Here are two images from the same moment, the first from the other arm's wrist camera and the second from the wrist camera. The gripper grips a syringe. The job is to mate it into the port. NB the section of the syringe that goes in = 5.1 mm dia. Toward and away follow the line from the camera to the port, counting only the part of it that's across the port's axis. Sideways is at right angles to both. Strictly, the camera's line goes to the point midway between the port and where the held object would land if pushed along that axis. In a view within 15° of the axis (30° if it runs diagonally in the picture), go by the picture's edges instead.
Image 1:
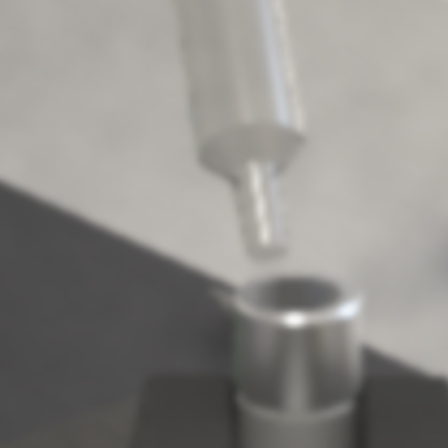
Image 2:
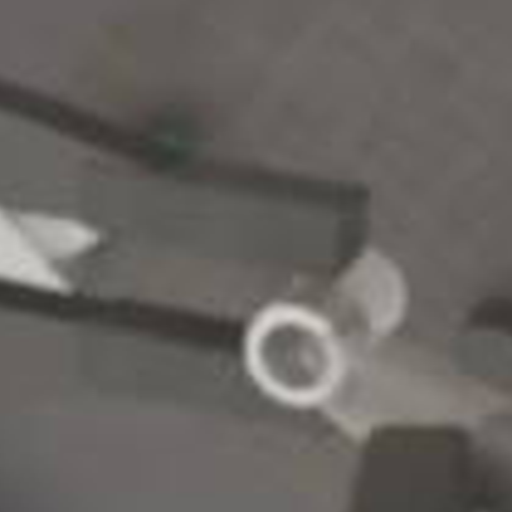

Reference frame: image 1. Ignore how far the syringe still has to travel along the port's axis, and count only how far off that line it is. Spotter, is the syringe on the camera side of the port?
No
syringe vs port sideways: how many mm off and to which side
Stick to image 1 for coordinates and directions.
2.9 mm, left
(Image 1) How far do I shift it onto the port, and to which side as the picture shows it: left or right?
2.9 mm to the right
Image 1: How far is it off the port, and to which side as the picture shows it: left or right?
2.9 mm to the left
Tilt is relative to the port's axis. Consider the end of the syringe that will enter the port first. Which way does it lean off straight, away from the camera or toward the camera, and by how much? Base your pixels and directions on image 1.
Toward the camera, 45°
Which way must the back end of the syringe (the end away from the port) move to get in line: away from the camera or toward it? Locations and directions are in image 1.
Toward it
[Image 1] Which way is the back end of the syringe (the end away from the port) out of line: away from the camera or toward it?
Away from the camera
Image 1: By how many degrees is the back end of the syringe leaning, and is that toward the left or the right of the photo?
8°, toward the left.
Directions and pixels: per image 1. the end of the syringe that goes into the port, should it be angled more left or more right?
left
